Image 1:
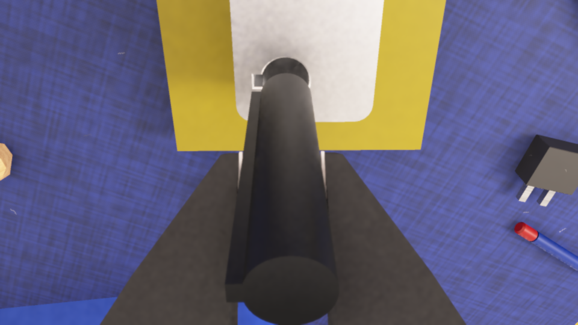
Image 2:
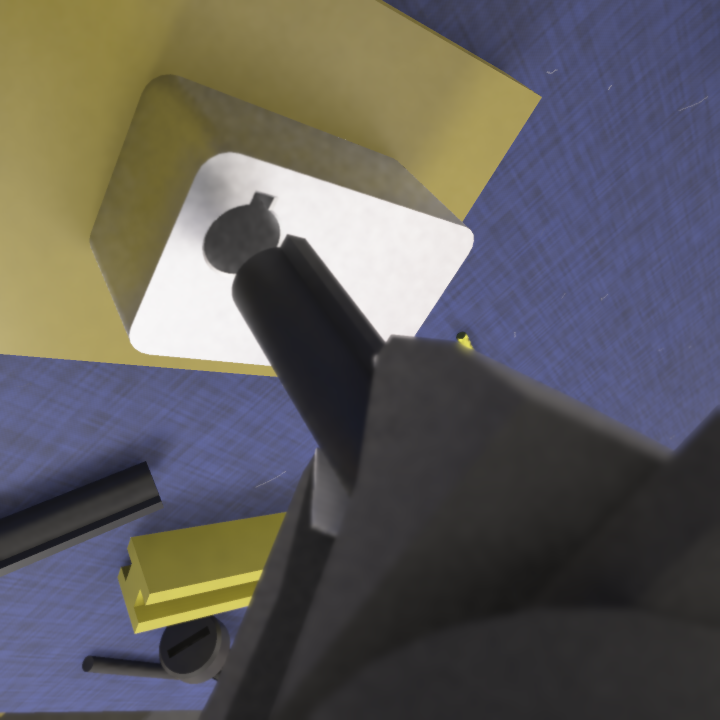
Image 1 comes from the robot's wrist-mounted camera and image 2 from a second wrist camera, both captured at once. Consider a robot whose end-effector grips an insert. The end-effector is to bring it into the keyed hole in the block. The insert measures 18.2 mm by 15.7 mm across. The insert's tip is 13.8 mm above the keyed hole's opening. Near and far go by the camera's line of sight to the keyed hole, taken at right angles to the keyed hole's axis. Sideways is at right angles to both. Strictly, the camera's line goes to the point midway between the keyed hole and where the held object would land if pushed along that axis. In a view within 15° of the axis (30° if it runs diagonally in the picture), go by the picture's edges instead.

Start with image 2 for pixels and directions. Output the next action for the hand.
It's lined up and straight, so guide it straight in.
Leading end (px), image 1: (285, 97)
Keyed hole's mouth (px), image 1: (285, 81)
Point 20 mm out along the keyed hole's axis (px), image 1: (286, 106)
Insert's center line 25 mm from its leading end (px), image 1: (286, 136)
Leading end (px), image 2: (271, 283)
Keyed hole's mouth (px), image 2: (244, 242)
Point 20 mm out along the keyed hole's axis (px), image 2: (284, 302)
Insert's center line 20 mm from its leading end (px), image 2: (318, 352)
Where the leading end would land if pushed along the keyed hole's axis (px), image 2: (244, 242)
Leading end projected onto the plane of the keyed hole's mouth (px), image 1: (285, 81)
